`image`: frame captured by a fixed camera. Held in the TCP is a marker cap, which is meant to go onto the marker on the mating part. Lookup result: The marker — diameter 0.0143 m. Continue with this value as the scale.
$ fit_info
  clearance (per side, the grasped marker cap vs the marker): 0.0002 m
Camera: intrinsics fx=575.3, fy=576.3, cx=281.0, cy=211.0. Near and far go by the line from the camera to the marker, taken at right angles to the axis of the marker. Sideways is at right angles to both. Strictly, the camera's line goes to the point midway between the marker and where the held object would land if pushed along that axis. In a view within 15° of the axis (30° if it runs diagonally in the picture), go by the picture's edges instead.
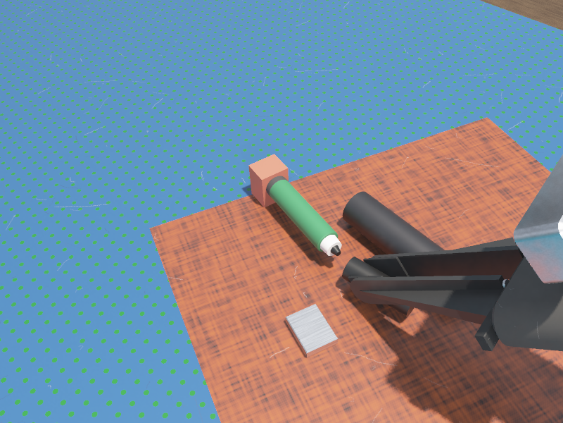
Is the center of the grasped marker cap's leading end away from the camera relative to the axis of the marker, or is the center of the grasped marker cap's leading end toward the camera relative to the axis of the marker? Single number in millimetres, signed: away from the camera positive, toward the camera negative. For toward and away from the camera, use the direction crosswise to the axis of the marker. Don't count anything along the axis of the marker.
3

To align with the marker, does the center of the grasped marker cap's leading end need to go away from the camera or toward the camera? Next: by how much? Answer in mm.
Toward, 3 mm

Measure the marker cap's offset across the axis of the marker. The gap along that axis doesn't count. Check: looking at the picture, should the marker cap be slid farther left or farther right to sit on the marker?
Farther right

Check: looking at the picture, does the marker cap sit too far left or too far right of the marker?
Too far left
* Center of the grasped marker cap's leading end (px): (348, 267)

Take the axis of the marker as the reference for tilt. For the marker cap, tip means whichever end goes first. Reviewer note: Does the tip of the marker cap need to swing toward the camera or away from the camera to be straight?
The tip needs to swing 12° away from the camera.

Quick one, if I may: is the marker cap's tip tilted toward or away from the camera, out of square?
Toward
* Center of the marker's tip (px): (338, 253)
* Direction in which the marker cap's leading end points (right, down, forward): [-0.79, -0.45, 0.42]
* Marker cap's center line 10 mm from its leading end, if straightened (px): (357, 276)
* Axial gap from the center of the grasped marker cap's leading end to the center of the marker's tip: 12 mm
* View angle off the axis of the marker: 60 degrees
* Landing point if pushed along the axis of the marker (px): (338, 256)
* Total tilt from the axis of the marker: 20 degrees
